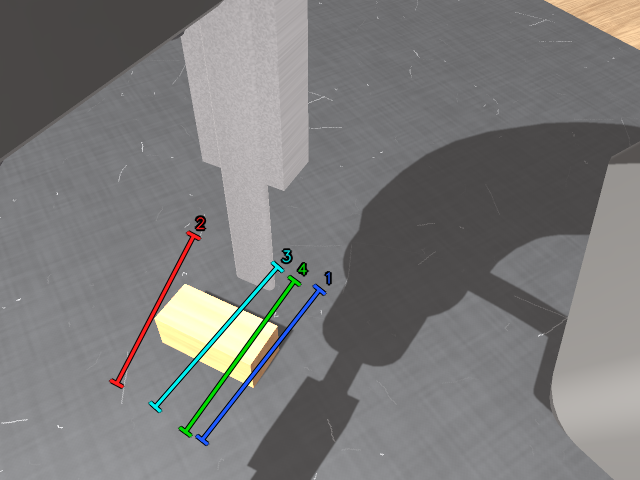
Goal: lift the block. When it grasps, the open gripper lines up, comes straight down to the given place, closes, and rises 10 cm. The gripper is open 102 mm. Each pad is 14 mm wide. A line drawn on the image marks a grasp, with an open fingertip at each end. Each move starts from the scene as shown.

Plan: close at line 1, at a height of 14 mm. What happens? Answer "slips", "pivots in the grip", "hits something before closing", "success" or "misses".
success

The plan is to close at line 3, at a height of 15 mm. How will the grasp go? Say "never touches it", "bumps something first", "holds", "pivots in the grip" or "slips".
holds

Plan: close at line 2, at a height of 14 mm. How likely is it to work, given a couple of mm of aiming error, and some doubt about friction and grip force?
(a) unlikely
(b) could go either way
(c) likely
a
